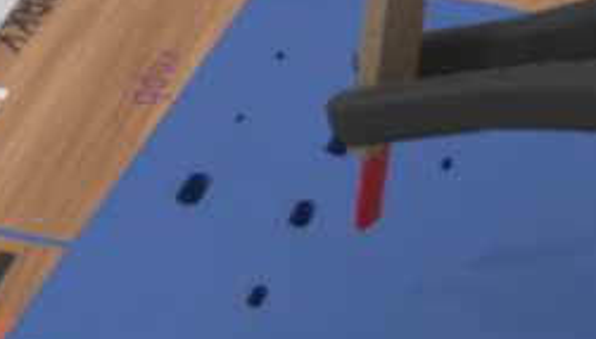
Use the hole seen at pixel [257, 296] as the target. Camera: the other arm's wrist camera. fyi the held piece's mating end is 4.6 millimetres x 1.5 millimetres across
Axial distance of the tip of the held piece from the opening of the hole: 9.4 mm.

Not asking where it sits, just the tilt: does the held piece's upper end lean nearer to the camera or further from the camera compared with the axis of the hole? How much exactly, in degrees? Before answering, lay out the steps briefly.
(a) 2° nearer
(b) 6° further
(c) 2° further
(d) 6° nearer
Bottom at (366, 223)
20 mm back along its center line: (386, 78)
If it were straight, that would be at (385, 74)
The difference has a component of 3.4 px nearer to the camera
At about 4.25 px/mm, that's 3.4 / 4.25 = 0.8 mm
Its upper end leans asin(0.8 / 20) = 2° that way, so its bottom points further from the camera
So: a

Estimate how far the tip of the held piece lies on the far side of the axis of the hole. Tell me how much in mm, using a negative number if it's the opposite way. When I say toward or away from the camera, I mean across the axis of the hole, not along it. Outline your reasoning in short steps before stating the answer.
Bottom at (366, 223), hole at (257, 296)
Gap along the axis ≈ 9.4 mm
Pushed straight in, it lands at (358, 288)
Its miss has a component of 18.6 px further from the camera
Scale that way ≈ 4.72 px/mm
Offset = 18.6 / 4.72 = 3.9 mm
So: 3.9

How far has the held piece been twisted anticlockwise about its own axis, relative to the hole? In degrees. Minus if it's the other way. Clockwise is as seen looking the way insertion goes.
-22

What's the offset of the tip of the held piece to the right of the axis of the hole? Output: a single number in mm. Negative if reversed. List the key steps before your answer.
Bottom at (366, 223), hole at (257, 296)
Gap along the axis ≈ 9.4 mm
Pushed straight in, it lands at (358, 288)
Its miss has a component of 98.9 px to the right
Scale that way ≈ 8.26 px/mm
Offset = 98.9 / 8.26 = 12.0 mm
So: 12.0

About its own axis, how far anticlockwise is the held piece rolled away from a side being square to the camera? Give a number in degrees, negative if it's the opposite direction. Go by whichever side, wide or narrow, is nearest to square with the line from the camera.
-32

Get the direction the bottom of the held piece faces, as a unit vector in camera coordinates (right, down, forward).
[-0.08, 0.77, 0.64]

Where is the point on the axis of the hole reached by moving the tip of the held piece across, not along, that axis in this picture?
(263, 230)

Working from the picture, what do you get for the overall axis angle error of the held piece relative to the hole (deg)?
2°
